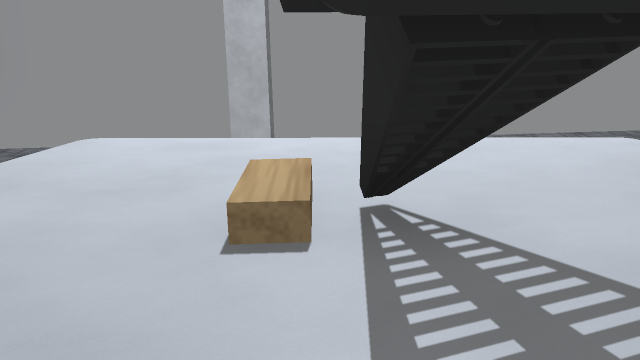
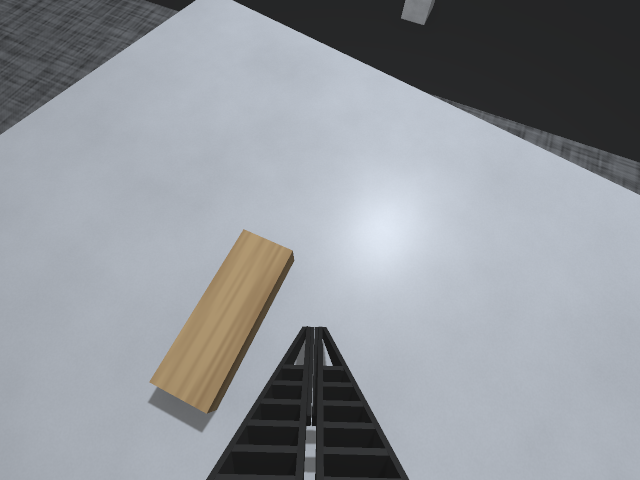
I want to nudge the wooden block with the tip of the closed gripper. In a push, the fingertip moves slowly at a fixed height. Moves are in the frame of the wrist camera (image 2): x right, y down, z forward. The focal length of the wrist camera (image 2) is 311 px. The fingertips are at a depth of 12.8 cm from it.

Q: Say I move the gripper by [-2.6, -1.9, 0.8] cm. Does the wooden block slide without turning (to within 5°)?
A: No

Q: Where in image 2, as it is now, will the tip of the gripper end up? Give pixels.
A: [254, 282]

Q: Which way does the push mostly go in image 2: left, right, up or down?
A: left

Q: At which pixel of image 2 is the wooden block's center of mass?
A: [231, 313]

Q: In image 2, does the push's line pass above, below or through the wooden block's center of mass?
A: Above it
